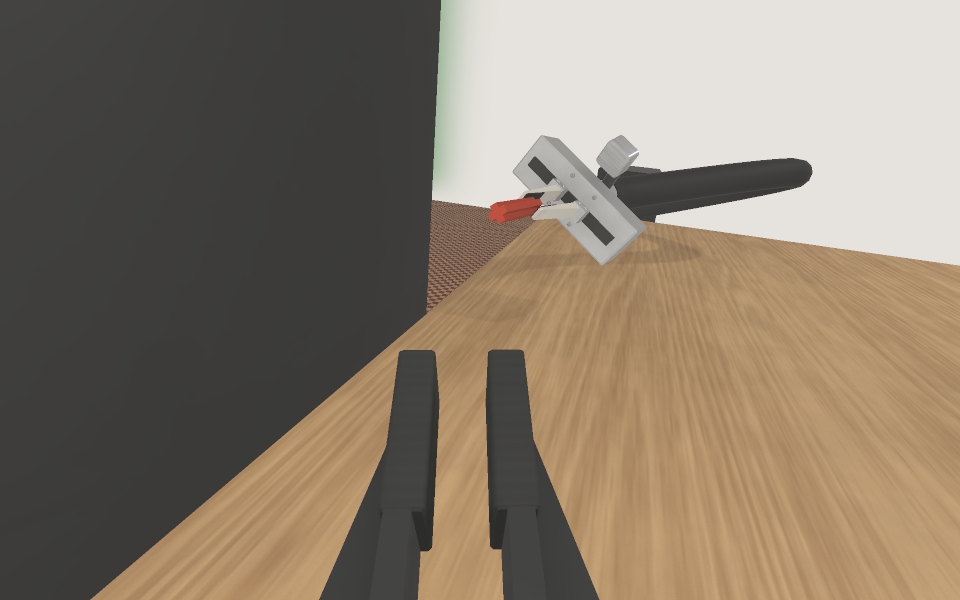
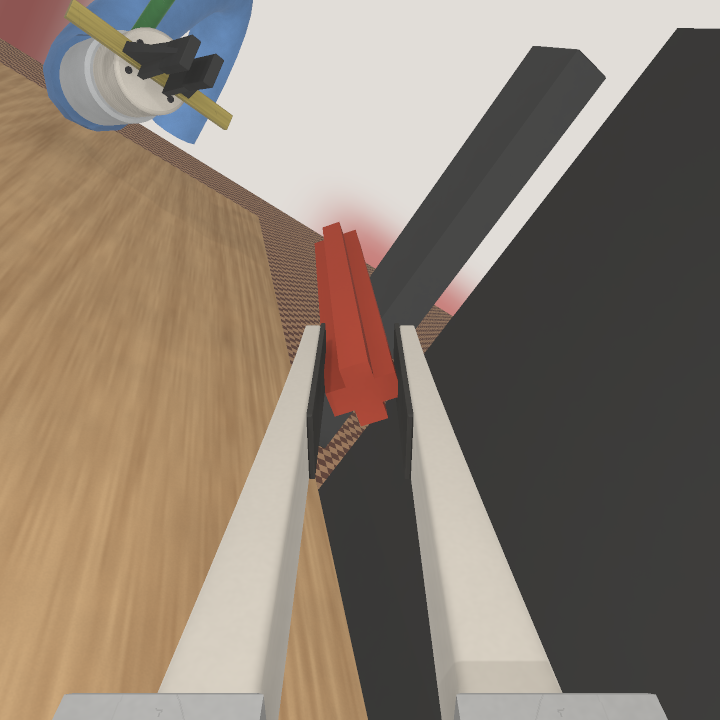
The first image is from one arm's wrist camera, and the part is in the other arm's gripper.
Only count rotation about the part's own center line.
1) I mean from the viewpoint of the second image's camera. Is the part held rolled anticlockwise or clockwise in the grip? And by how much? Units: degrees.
17 degrees anticlockwise

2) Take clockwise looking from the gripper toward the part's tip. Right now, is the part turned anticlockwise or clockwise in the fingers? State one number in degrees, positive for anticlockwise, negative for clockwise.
+17
